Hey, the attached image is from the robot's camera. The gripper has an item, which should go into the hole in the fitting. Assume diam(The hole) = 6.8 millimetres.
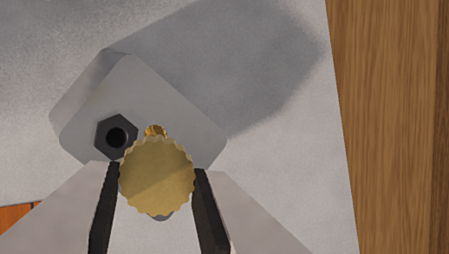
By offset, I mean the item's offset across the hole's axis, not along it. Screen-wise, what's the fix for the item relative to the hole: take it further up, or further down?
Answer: Take it further down on the screen.
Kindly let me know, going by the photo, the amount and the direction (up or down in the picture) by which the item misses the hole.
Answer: Up, 9.9 mm
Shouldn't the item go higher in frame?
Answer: No
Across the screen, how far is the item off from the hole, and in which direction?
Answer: 0.9 mm to the right
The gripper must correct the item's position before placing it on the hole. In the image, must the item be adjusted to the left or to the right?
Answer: To the left
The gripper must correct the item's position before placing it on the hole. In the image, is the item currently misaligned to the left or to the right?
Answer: To the right
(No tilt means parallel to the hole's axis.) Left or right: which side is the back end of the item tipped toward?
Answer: Left
